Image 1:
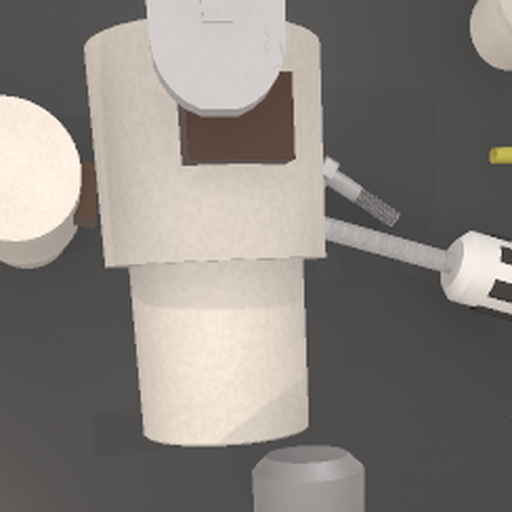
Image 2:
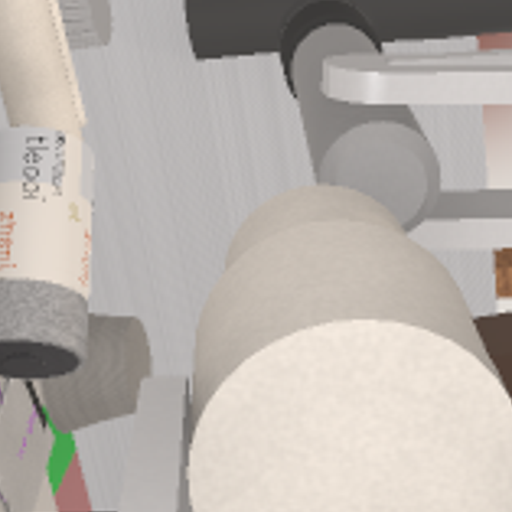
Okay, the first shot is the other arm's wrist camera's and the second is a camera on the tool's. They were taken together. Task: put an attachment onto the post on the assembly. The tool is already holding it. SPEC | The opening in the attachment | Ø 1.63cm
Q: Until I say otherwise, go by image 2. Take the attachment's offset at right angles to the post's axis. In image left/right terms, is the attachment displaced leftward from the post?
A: Yes
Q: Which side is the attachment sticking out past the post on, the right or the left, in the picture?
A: left
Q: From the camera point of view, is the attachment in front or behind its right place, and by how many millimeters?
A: Behind, 7.8 mm
